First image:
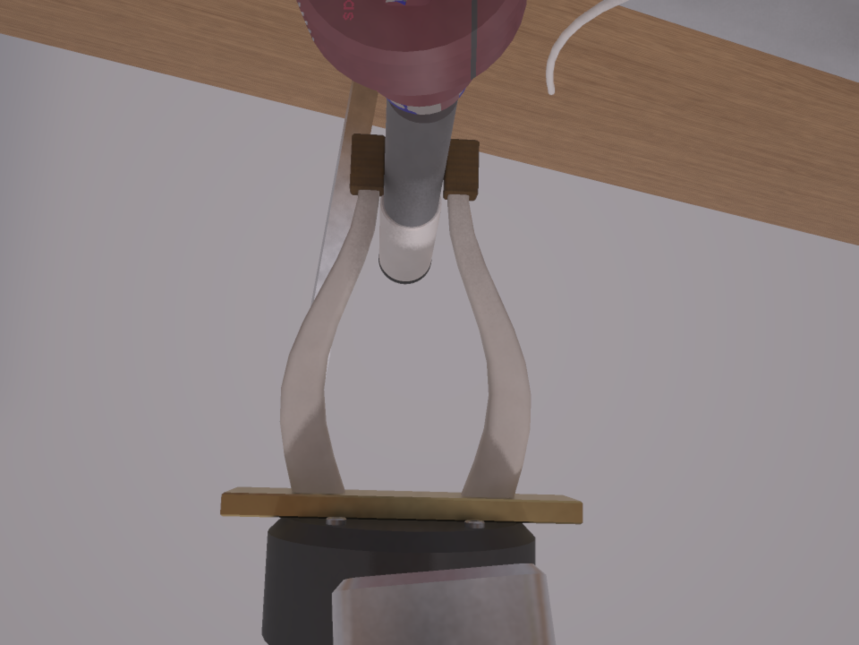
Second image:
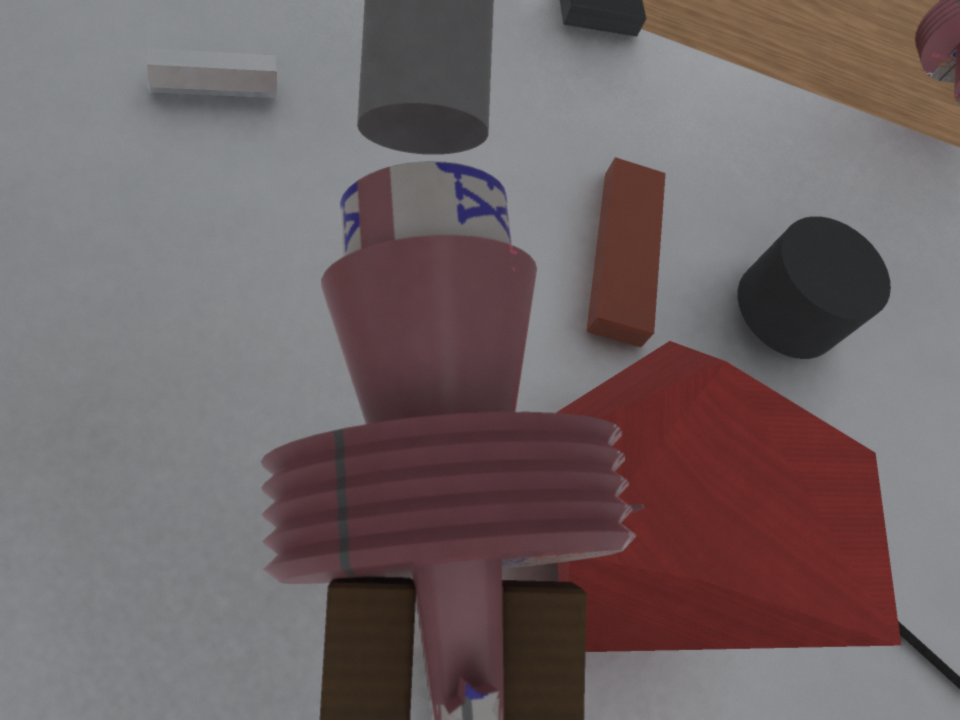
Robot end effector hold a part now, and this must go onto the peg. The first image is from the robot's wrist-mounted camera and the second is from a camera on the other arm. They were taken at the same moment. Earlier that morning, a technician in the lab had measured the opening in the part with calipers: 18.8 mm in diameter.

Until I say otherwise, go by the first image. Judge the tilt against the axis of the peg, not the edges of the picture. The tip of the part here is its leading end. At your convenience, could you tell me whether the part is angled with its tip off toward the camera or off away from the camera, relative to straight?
Away
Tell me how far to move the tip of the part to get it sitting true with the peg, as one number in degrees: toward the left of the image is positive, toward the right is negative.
6°
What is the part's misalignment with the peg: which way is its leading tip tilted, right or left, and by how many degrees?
Right, 6 degrees
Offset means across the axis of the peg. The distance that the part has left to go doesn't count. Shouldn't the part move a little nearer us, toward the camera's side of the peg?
No
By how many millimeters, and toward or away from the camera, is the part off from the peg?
1 mm toward the camera.
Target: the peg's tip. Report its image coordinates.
[422, 91]
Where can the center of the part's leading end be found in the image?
[423, 70]
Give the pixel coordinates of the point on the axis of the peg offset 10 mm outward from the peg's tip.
[425, 66]
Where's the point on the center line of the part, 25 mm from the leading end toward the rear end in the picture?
[416, 11]
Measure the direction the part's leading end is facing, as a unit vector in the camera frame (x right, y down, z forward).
[0.05, 0.13, 0.99]
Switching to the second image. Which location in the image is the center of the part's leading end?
[423, 202]
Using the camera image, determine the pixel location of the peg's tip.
[423, 130]
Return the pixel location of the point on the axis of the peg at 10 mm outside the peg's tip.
[419, 203]
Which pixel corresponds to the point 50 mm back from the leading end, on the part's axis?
[455, 597]
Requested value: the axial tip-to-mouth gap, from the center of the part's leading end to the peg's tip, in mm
10 mm
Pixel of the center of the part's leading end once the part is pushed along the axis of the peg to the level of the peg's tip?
[427, 127]
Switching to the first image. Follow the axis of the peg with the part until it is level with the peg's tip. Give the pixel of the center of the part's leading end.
[420, 96]
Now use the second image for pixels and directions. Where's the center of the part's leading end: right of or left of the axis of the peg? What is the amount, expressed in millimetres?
right, 1 mm
